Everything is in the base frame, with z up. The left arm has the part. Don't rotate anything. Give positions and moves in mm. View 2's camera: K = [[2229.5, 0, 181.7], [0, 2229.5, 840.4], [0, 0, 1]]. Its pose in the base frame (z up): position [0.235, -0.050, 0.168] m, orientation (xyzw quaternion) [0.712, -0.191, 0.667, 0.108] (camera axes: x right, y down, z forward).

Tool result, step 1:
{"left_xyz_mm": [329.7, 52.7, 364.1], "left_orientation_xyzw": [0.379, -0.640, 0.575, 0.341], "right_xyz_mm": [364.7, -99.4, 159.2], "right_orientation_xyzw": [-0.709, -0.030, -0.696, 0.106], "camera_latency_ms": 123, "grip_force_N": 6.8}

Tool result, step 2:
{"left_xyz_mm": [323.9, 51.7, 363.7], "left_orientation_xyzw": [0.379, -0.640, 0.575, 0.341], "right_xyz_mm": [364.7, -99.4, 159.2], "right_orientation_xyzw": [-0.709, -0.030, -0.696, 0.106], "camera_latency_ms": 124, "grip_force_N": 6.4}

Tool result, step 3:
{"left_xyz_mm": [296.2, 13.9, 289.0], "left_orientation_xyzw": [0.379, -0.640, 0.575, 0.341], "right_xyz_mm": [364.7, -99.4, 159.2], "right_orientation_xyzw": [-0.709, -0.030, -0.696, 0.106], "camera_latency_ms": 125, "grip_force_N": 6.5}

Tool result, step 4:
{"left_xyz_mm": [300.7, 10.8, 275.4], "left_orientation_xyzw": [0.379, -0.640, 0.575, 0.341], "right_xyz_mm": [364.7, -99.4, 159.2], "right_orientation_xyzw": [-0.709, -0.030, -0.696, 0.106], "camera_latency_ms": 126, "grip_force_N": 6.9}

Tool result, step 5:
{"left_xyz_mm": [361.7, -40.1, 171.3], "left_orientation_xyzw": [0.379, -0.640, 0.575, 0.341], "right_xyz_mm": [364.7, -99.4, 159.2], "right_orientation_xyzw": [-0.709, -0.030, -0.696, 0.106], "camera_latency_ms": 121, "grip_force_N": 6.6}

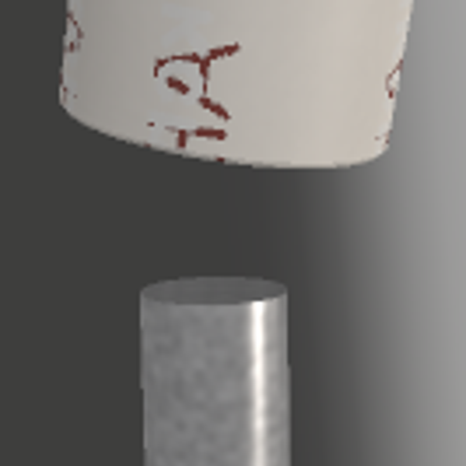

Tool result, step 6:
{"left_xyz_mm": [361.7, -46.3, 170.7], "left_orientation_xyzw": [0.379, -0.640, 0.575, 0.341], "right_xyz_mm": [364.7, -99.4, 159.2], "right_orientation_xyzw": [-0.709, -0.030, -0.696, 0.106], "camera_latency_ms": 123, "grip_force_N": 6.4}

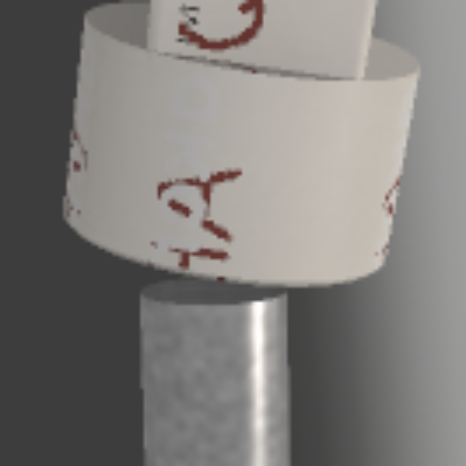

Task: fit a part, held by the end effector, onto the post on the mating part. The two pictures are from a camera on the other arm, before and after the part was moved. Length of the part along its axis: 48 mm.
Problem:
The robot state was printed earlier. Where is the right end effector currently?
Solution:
[364.7, -99.4, 159.2]
